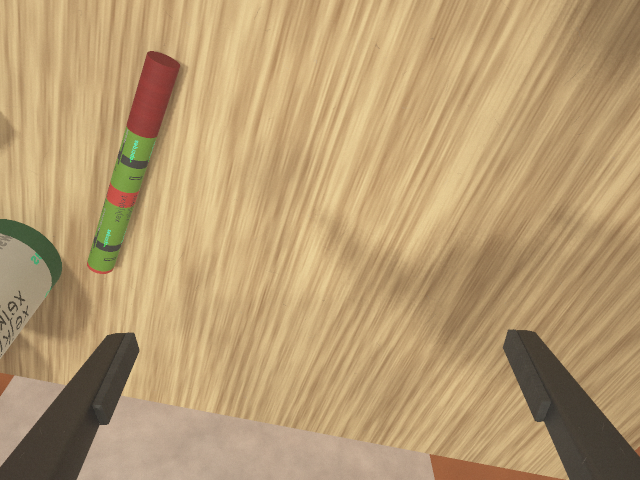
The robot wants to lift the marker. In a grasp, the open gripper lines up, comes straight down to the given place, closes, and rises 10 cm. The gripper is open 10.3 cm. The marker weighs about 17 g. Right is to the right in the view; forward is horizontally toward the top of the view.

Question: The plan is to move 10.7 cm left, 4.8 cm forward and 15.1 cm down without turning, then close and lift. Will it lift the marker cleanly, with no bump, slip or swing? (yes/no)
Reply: no

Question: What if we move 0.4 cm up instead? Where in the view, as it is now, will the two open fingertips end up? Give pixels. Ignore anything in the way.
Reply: (132, 352) and (510, 349)

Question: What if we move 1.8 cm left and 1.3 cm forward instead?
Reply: (61, 306) and (449, 303)
